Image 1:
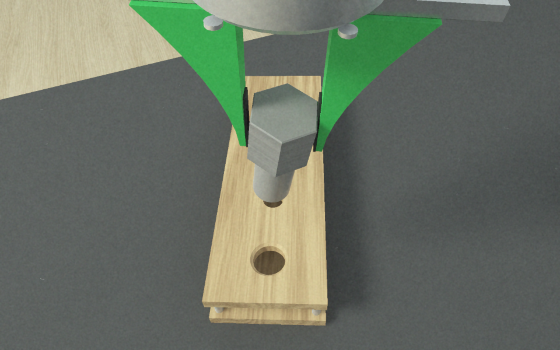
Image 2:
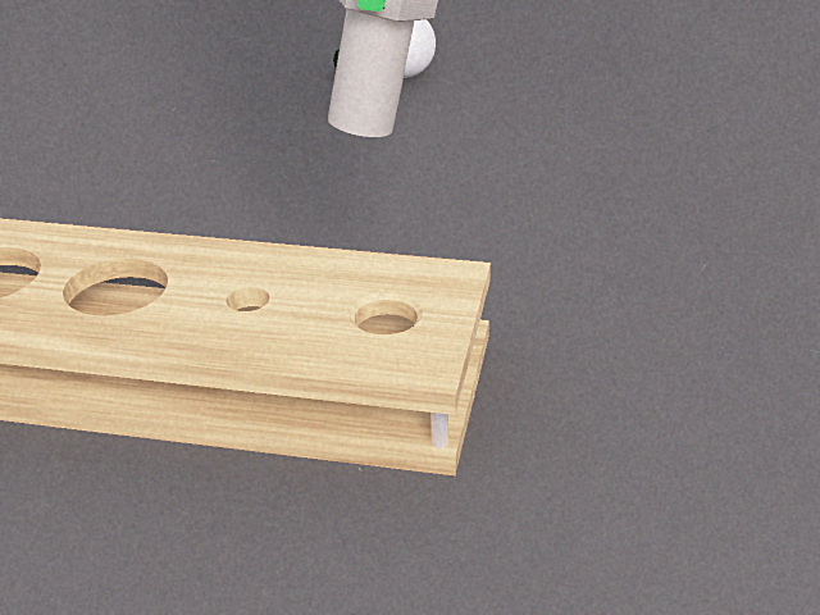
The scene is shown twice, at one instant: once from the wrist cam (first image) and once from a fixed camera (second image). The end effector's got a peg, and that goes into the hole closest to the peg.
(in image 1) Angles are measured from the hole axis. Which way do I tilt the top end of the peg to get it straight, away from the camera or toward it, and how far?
Away from the camera, 12.0 degrees
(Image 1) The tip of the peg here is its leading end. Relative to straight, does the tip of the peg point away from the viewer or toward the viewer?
away
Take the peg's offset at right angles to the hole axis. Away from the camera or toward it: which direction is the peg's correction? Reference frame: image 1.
Toward the camera.
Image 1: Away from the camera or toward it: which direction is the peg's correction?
Toward the camera.
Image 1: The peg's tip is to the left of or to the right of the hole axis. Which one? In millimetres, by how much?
right, 5 mm
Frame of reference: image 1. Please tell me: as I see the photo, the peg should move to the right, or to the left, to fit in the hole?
To the left
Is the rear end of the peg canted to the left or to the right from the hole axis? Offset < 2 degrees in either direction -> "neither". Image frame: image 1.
right
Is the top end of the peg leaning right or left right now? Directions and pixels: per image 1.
Right
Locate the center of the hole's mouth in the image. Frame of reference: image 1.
[269, 258]
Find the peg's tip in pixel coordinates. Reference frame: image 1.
[271, 185]
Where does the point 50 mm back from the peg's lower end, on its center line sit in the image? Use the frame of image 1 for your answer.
[282, 124]
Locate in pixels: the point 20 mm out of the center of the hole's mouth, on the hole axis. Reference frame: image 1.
[266, 240]
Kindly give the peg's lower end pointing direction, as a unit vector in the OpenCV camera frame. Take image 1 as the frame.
[-0.11, 0.49, 0.87]
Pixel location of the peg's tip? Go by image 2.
[360, 124]
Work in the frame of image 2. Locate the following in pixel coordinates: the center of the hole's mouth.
[385, 312]
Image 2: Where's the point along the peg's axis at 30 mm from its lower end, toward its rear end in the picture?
[380, 18]
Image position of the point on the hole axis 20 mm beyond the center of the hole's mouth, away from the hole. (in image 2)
[383, 256]
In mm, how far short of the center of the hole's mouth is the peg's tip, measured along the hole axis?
60 mm
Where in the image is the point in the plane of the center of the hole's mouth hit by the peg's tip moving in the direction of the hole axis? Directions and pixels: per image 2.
[368, 302]
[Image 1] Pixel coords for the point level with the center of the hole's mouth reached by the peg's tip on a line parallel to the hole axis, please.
[277, 249]
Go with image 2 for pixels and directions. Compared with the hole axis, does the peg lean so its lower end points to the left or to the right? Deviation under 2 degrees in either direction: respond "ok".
left
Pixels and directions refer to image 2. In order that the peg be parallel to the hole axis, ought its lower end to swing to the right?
yes
